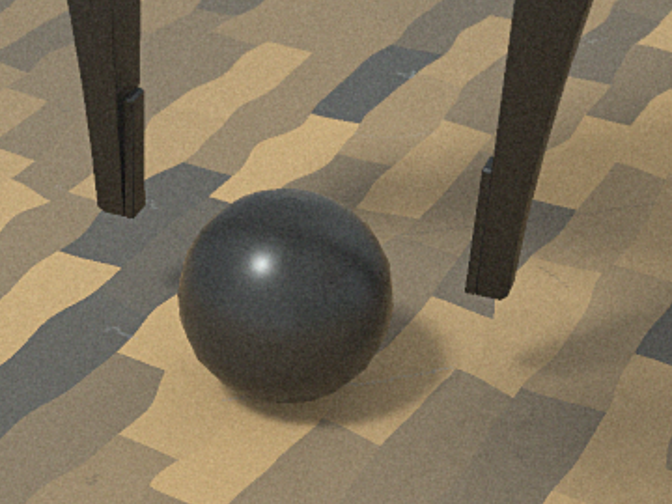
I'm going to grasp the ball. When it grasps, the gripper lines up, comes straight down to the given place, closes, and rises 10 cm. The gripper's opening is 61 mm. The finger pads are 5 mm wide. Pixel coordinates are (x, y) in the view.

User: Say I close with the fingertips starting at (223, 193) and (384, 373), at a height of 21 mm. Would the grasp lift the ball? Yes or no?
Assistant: Yes
